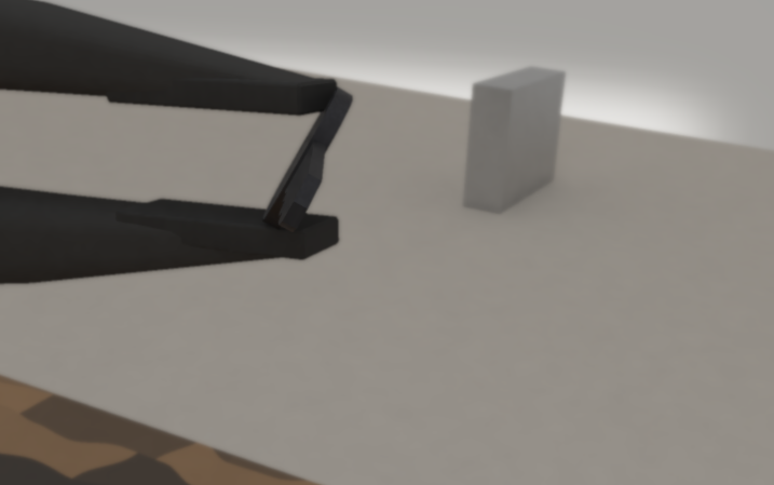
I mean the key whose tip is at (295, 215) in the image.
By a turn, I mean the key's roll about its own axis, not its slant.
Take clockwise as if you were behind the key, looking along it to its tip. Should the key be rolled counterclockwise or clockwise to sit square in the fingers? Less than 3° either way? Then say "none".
clockwise
